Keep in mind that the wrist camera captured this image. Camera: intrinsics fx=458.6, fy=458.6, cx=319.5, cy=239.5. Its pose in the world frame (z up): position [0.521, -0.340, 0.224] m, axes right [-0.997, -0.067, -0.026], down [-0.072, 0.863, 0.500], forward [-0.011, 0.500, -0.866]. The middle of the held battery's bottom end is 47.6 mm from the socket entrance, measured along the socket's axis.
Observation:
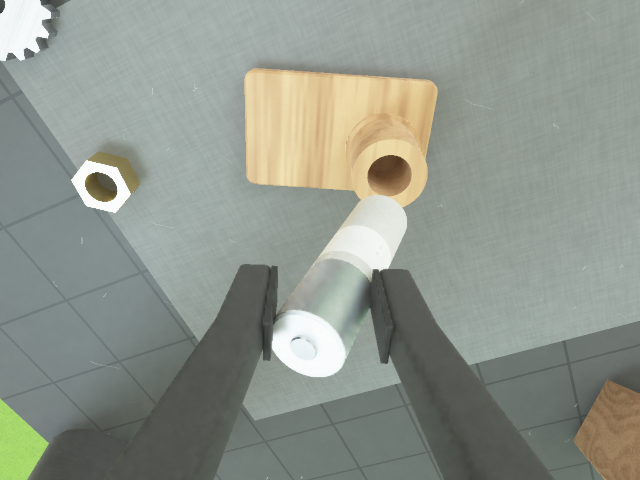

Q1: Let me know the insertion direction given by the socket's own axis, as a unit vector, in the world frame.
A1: [0.00, 0.00, -1.00]

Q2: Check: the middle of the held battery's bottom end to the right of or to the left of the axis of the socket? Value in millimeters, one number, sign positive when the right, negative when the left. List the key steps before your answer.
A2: Tip at (380, 219), socket at (389, 176)
Gap along the axis ≈ 47.6 mm
Pushed straight in, it lands at (370, 167)
Its miss has a component of 16.8 px to the left
Scale that way ≈ 2.39 px/mm
Offset = 16.8 / 2.39 = 7.0 mm
Answer: -7.0

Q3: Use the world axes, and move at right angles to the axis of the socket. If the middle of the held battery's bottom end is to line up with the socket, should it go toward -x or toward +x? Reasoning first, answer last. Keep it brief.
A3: Move to the right ≈ 7.0 mm, along [-0.94, -0.34, 0.00]
Move further from the camera ≈ 5.8 mm, along [-0.34, 0.94, 0.00]
x: 7.0 × -0.94 + 5.8 × -0.34 = -8.6 mm
Answer: -x

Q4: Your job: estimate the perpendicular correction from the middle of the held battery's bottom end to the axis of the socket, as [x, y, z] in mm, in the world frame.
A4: [-8.6, 3.1, 0.0]

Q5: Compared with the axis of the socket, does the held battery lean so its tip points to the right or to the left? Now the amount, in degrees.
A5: right, 18 degrees

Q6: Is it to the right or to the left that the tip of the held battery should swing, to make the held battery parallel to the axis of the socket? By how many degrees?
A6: left, 18 degrees

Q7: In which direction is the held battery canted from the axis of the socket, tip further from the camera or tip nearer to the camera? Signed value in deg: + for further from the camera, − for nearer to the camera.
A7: 6

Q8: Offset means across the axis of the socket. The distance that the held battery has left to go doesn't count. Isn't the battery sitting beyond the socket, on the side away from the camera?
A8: No

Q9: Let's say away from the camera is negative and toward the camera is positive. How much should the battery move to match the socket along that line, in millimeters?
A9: -5.8 mm
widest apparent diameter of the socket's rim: 45 px
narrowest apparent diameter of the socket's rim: 41 px
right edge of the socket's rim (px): (411, 170)
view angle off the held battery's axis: 29 degrees
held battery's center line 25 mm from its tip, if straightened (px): (387, 260)
